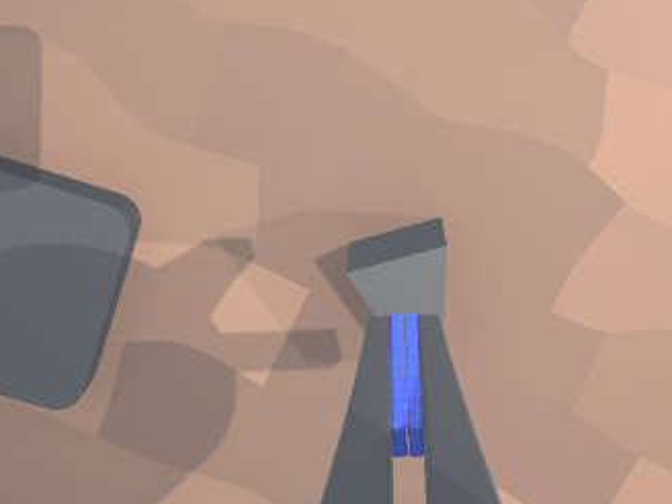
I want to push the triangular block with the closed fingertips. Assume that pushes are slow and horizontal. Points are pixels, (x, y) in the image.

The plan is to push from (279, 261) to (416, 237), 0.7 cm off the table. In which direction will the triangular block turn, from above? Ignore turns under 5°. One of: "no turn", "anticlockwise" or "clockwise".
clockwise
